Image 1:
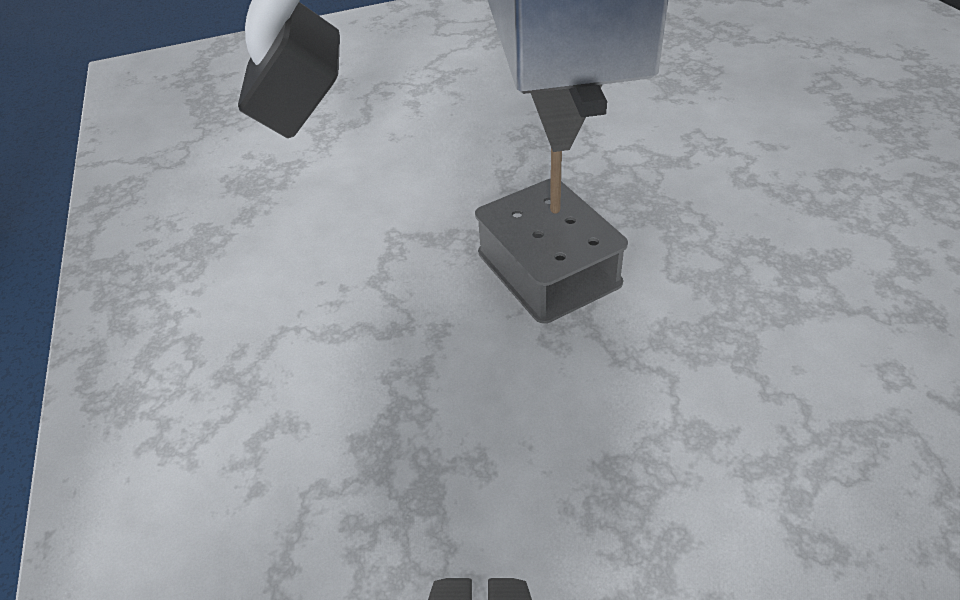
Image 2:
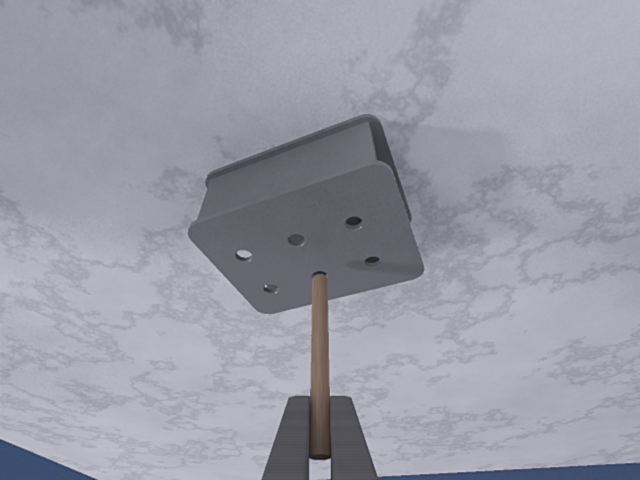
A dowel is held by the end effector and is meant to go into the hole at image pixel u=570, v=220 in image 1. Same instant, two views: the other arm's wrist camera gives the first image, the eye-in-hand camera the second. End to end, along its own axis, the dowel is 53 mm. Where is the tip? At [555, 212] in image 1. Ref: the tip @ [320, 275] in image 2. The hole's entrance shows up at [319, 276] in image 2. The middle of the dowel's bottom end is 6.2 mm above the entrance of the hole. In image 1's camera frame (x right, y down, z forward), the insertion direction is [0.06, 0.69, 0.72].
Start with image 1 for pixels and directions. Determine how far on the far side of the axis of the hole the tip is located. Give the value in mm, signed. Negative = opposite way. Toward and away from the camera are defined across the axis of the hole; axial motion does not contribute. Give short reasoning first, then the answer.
Image 1: tip at [555, 212], hole at [570, 220]
Image 2: tip at [320, 275], hole at [319, 276]
Let g be the gap along the axis, d the offset away from image 1's camera, and s the offset to the right in image 1
s ≈ -7.6 mm
In image 1 it looks 3.6 mm out along the axis: 0.77 g + 0.64 d + 0.01 s = 3.6
In image 2 it looks 0.1 mm across the axis (right is positive): 0.97 d - 0.23 s = 0.1
Solving: g = 6.2 mm, d = -1.7 mm
=> -1.7

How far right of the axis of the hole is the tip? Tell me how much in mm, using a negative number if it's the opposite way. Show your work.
Tip at [555, 212], hole at [570, 220]
Gap along the axis ≈ 6.2 mm
Pushed straight in, it lands at [555, 222]
Its miss has a component of 15.3 px left
Scale that way ≈ 2.01 px/mm
Offset = 15.3 / 2.01 = 7.6 mm
=> -7.6

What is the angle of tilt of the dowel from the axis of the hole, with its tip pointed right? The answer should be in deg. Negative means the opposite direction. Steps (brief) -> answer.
Tip at [555, 212]
30 mm back along its center line: [556, 161]
If it were straight, that would be at [556, 161]
The difference has a component of 0.0 px left
At about 2.17 px/mm, that's 0.0 / 2.17 = 0.0 mm
Its back end leans asin(0.0 / 30) = 0° that way
=> 0
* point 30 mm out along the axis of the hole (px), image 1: [572, 170]
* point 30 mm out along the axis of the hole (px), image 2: [319, 354]
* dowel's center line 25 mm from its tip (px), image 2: [320, 345]
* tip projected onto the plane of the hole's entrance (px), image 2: [320, 261]
